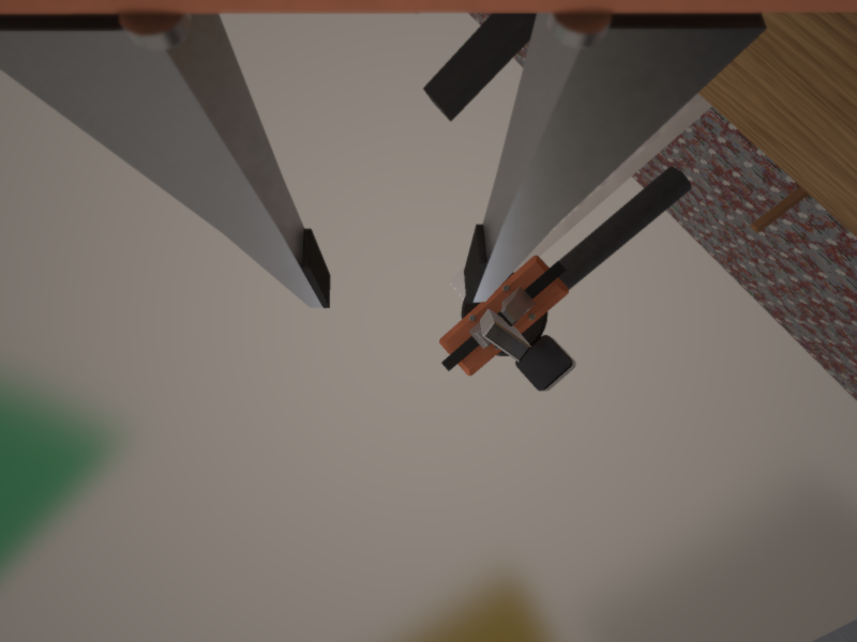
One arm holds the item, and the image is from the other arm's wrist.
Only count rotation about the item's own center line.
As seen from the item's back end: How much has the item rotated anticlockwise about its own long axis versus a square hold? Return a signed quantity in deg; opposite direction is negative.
-12
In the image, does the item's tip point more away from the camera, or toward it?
toward
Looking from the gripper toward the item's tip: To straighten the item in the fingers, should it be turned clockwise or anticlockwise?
anticlockwise
